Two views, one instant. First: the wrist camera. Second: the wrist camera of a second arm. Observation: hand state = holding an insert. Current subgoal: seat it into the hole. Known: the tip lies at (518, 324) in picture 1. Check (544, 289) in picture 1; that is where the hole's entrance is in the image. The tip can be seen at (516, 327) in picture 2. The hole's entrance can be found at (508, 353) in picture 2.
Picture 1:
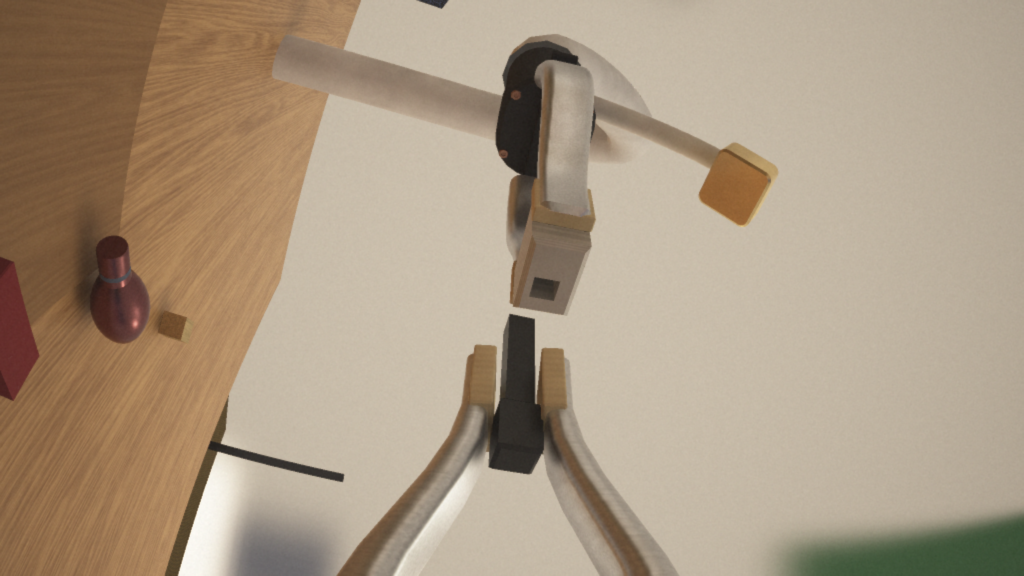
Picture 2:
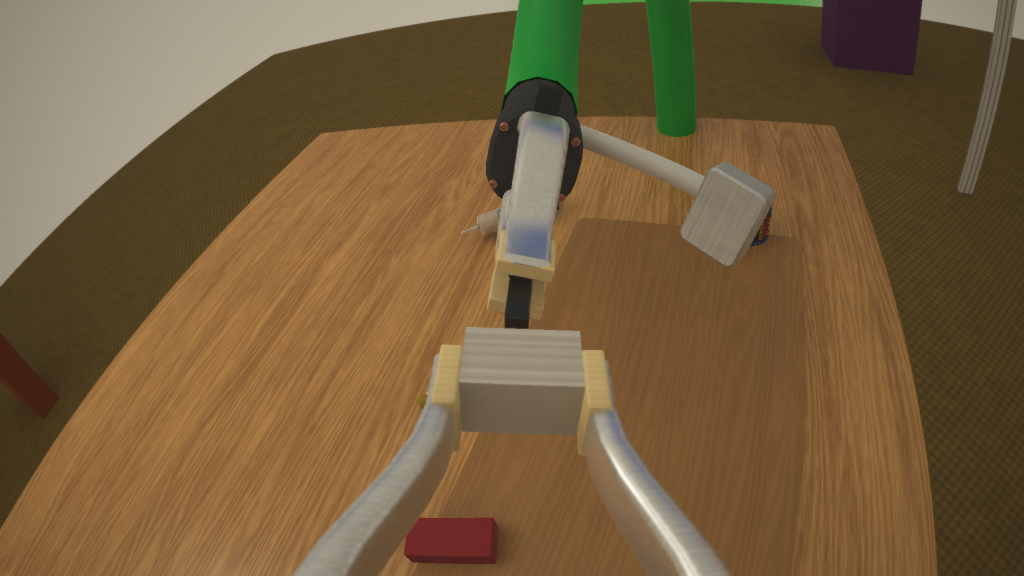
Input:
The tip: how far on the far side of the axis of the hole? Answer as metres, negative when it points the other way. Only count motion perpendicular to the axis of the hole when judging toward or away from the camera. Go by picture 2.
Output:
0.0086

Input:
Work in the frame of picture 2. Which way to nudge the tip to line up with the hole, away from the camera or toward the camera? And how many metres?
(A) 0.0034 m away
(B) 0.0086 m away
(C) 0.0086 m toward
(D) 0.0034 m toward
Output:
C

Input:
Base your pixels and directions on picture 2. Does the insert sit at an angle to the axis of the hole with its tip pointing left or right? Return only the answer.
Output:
Left

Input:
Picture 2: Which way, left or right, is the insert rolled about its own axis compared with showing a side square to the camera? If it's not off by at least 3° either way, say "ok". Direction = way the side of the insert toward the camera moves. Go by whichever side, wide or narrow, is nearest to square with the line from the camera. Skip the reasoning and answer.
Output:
Left

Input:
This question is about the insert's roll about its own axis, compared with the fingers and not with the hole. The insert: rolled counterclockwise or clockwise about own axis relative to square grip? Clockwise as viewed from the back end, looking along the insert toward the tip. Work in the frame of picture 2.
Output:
Clockwise

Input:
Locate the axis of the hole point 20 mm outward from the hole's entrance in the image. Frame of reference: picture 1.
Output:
(545, 331)

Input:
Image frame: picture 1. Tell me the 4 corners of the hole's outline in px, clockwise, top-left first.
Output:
(534, 276), (560, 281), (553, 301), (528, 296)

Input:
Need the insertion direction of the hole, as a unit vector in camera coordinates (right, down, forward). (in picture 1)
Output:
[0.03, -0.64, 0.77]

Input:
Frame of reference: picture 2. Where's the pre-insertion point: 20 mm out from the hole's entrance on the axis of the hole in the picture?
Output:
(510, 309)

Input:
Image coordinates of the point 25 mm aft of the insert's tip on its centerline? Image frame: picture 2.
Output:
(521, 282)

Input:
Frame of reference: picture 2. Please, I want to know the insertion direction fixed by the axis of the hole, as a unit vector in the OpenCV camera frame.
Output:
[-0.02, 0.60, -0.80]

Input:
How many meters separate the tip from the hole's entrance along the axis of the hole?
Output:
0.0213 m

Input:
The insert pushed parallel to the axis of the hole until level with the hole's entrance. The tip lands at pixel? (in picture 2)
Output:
(514, 374)

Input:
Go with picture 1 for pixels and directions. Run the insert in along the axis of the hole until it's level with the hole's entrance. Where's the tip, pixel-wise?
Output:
(520, 280)

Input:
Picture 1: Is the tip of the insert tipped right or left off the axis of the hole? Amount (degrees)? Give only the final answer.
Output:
Left, 0.6°
